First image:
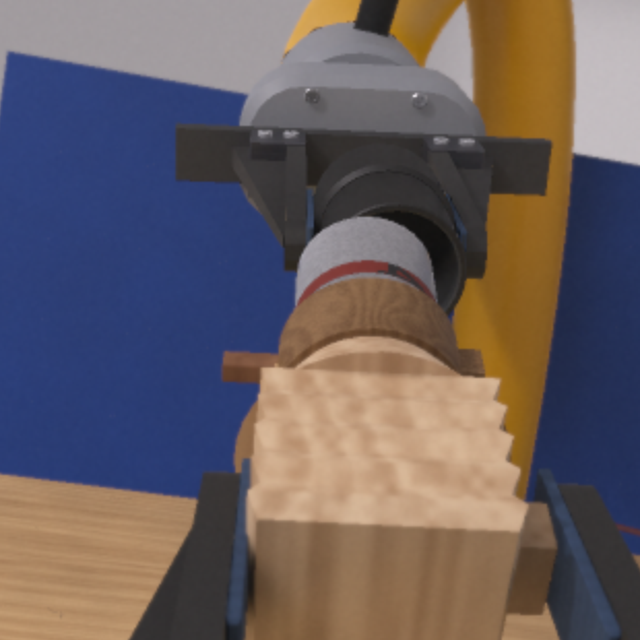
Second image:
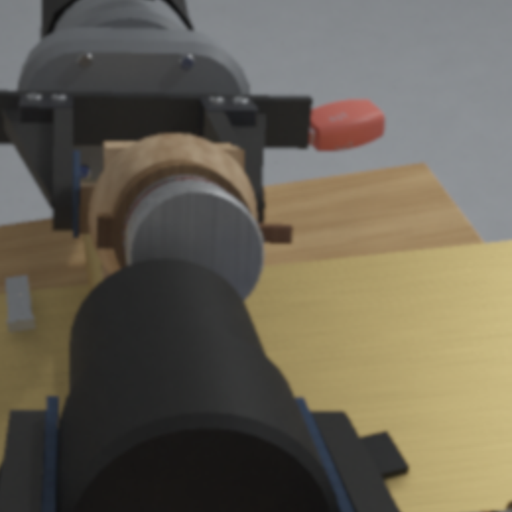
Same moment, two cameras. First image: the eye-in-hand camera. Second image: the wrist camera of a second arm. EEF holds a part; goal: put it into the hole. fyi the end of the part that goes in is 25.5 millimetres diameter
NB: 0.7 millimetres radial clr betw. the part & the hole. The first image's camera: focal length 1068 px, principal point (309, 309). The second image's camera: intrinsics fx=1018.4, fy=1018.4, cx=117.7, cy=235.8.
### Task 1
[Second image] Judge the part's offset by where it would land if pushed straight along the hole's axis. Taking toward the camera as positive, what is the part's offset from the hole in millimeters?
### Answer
4.5 mm
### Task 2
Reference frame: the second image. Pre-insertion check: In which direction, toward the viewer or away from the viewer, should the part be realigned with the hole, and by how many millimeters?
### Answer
Away from the viewer, 4.5 mm
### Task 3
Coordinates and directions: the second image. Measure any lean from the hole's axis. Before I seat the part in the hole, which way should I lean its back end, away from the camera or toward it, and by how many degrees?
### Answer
Toward the camera, by 11 degrees.
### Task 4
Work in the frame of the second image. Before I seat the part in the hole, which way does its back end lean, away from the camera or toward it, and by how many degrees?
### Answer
Away from the camera, by 11 degrees.
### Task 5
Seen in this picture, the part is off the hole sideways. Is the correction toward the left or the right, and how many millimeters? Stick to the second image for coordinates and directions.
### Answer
Toward the left, 9.6 mm
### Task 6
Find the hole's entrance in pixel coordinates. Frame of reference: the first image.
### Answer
(394, 273)
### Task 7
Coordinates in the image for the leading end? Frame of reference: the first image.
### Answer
(364, 274)
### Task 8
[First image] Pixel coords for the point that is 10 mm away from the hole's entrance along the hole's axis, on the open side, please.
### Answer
(398, 289)
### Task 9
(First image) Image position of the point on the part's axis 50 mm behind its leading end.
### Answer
(371, 442)
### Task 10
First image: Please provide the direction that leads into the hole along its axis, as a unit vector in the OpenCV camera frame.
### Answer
[-0.01, -0.35, 0.94]
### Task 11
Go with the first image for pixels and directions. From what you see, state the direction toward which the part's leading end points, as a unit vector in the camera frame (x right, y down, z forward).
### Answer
[0.02, -0.53, 0.85]
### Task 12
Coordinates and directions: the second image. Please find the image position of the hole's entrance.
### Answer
(161, 343)
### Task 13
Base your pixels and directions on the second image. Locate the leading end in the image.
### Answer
(196, 257)
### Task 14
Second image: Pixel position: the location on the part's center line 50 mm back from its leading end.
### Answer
(174, 221)
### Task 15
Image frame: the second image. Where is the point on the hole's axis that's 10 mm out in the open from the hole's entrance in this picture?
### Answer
(157, 318)
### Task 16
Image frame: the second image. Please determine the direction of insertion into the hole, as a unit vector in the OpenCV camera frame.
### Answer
[0.04, 0.34, -0.94]
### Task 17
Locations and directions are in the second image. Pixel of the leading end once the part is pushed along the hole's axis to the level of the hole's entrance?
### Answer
(212, 305)
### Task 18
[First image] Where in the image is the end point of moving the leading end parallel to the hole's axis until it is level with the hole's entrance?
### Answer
(358, 240)
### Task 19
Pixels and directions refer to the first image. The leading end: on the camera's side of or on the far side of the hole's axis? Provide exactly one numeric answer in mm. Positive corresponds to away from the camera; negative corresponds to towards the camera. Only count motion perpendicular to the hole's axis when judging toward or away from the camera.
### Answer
-8.8
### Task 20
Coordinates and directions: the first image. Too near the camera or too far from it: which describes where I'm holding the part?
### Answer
Too near the camera.
